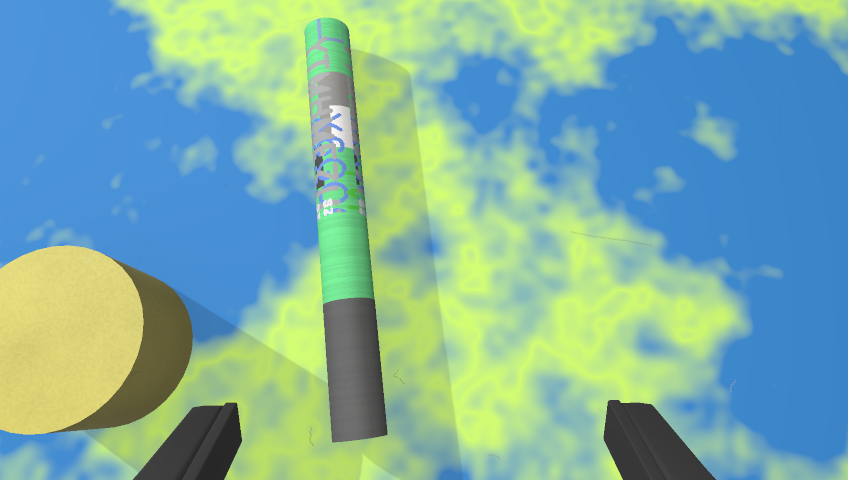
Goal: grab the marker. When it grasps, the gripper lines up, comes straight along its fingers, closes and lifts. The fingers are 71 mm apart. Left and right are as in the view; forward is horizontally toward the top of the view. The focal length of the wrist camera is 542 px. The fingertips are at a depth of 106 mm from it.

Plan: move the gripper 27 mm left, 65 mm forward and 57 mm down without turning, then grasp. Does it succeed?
Yes.

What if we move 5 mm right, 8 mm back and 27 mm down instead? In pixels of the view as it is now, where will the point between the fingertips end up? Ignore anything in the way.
(444, 452)

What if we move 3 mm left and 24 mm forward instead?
(408, 300)

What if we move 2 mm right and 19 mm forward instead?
(432, 323)

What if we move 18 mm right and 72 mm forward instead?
(501, 95)
